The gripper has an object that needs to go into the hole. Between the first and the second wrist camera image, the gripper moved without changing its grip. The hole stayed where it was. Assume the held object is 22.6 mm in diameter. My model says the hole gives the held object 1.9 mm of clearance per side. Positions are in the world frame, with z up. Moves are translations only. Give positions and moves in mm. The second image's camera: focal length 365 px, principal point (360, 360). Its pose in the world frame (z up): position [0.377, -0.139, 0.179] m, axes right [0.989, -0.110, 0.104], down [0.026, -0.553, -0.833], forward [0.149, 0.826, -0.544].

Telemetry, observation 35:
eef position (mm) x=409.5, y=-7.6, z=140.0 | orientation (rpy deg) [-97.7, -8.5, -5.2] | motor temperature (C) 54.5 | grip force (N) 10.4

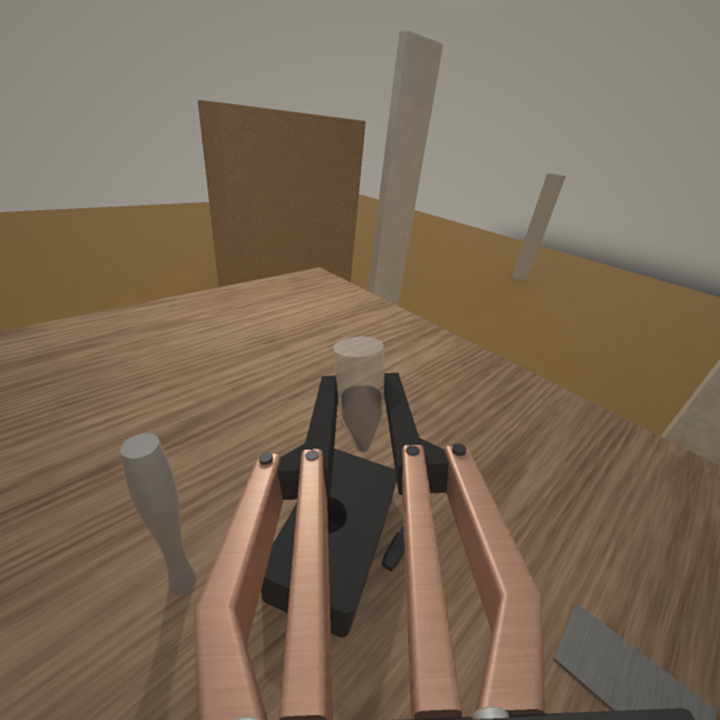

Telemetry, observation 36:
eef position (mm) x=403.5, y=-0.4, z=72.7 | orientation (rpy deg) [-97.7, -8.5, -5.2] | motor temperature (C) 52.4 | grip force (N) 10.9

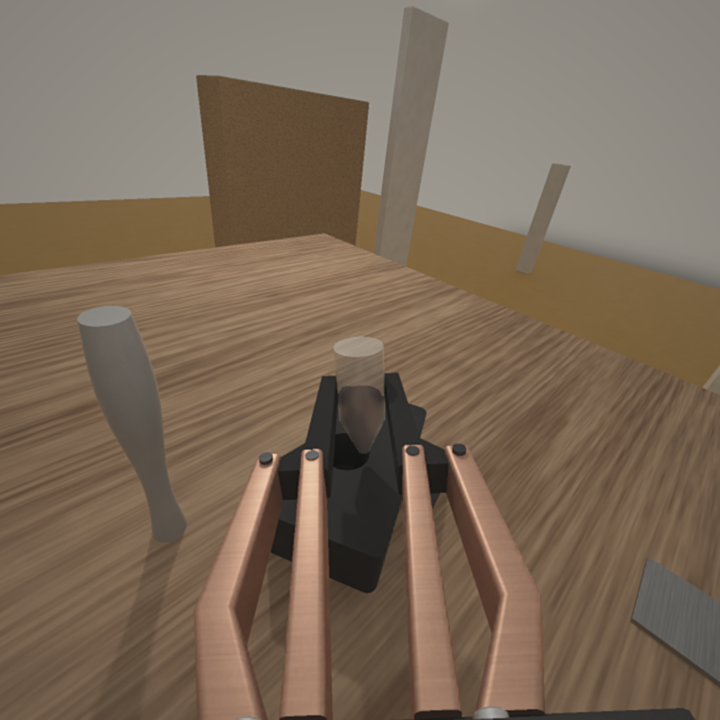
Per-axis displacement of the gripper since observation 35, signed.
x=-6.0, y=7.2, z=-67.3

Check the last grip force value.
10.9 N
